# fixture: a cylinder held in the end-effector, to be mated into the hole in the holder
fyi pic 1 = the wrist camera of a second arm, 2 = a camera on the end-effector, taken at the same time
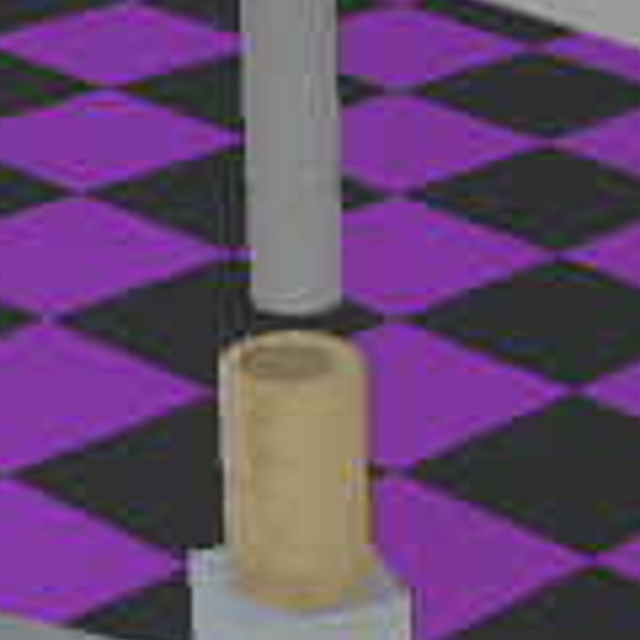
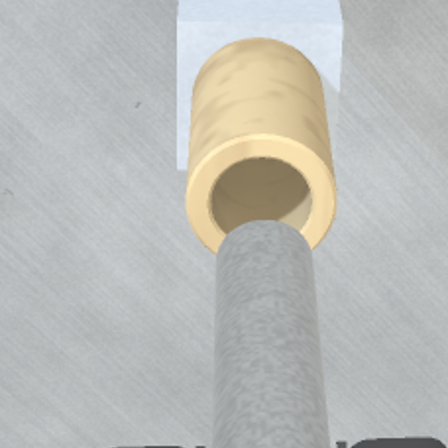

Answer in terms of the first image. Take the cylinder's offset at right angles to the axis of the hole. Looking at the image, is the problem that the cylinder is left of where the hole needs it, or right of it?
It's right of it.
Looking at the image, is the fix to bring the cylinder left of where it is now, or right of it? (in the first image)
The fix is to bring it left.
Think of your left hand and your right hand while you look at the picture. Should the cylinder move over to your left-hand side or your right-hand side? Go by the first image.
It should move over to the left-hand side.
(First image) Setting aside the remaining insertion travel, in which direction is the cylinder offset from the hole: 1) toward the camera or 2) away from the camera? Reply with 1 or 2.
1
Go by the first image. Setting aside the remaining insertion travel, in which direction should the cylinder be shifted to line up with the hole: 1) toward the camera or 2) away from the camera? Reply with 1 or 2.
2
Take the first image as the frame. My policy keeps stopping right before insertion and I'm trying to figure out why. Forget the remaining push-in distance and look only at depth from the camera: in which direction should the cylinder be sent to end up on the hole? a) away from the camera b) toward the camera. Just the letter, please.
a
